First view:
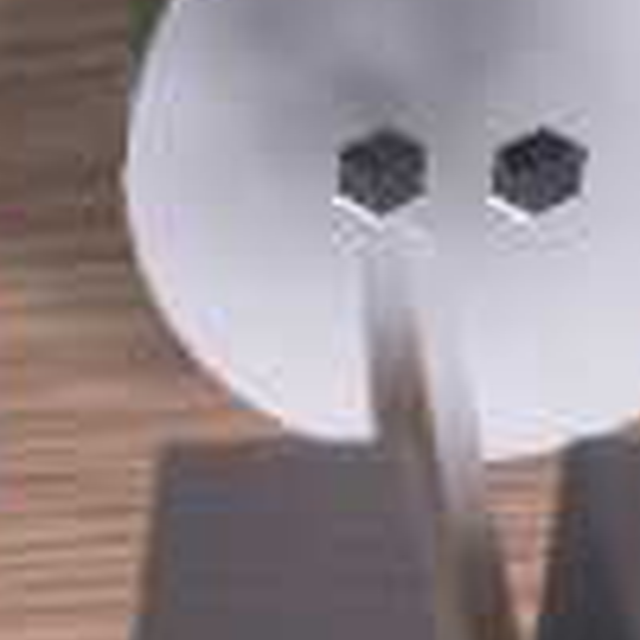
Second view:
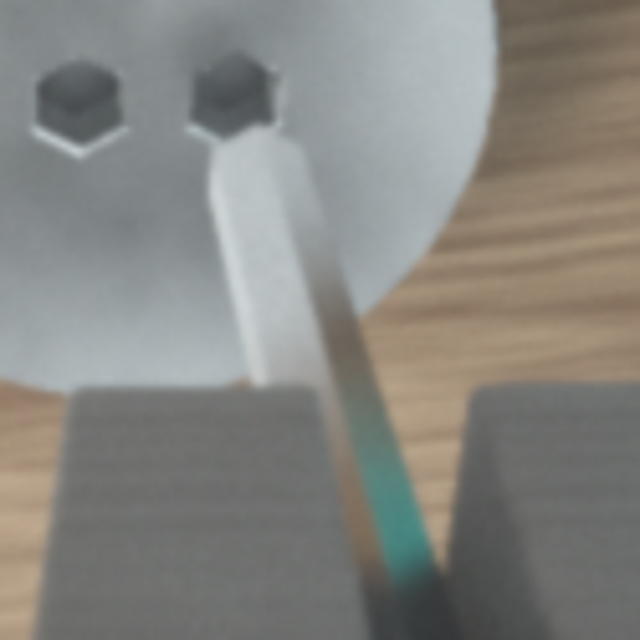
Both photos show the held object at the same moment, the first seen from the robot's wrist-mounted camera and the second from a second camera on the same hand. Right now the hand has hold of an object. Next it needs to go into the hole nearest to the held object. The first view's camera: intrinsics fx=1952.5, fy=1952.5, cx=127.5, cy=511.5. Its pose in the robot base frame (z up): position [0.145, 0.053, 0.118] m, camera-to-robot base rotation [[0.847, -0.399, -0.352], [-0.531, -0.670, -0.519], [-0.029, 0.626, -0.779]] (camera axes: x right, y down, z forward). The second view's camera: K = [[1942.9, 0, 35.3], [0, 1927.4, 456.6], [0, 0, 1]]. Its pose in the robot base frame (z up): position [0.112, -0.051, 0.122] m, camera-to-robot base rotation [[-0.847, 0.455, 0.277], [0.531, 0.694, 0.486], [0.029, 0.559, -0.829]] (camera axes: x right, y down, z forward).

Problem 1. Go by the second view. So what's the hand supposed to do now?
It's lined up and straight, so guide it straight in.
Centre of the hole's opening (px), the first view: (382, 174)
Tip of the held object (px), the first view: (395, 257)
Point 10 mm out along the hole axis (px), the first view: (395, 261)
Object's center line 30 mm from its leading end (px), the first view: (449, 608)
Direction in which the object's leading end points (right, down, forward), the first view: [0.03, -0.63, 0.78]
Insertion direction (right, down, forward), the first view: [0.03, -0.63, 0.78]
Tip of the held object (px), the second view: (254, 168)
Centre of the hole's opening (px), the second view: (235, 101)
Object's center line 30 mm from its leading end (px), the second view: (336, 464)
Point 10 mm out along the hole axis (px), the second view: (255, 173)
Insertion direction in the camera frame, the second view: [-0.03, -0.56, 0.83]
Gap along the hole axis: 10 mm
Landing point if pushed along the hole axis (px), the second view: (235, 100)
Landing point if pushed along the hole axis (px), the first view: (383, 175)
